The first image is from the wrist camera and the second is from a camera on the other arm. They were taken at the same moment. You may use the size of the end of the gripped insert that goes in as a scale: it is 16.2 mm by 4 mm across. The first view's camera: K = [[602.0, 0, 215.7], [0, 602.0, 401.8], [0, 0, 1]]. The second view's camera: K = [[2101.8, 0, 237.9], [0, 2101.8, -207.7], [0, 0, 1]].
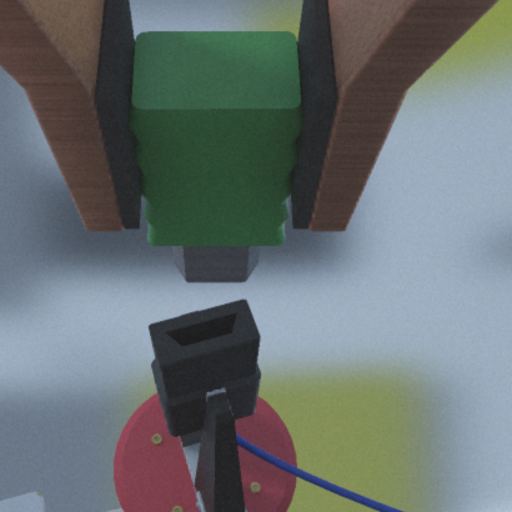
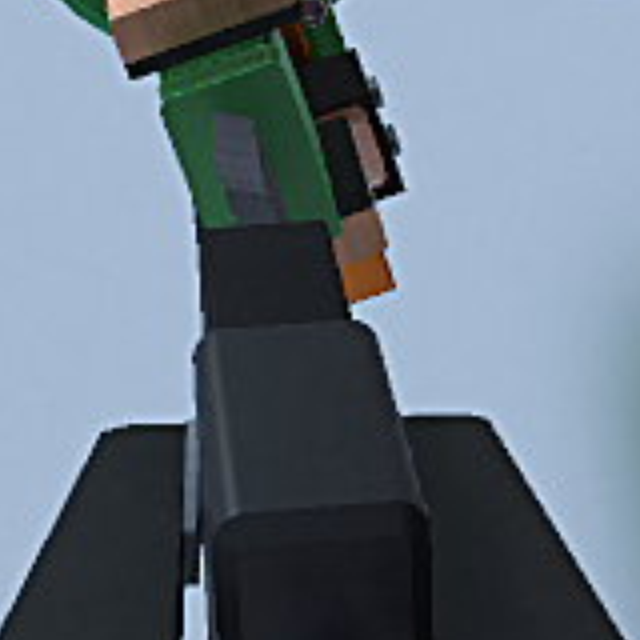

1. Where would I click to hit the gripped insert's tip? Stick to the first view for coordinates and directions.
[216, 274]

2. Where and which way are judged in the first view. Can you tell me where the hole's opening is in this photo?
[204, 331]

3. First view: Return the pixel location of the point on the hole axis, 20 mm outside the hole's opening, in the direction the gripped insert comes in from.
[202, 282]

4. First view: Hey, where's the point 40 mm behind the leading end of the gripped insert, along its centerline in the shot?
[216, 101]

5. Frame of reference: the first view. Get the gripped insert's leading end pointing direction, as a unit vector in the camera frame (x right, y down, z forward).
[0.00, 0.36, 0.93]

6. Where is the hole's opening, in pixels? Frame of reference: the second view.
[267, 348]

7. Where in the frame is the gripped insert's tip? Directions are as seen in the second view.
[265, 247]

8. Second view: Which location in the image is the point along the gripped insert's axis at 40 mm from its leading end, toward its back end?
[238, 96]

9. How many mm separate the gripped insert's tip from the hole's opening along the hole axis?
25 mm

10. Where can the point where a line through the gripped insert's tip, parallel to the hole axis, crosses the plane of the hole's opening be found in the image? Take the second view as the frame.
[288, 371]

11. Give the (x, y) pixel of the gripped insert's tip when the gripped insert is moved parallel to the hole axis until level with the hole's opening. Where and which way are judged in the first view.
[216, 334]

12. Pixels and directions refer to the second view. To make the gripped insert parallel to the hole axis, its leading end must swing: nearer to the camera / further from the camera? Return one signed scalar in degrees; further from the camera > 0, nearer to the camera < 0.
0

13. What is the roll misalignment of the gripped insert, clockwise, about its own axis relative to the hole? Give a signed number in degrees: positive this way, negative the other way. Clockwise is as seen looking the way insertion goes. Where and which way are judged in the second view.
17

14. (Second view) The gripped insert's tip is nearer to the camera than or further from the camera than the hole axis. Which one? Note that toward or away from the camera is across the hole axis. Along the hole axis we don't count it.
Further

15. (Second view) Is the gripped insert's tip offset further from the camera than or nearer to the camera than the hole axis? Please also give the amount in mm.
Further, 3 mm
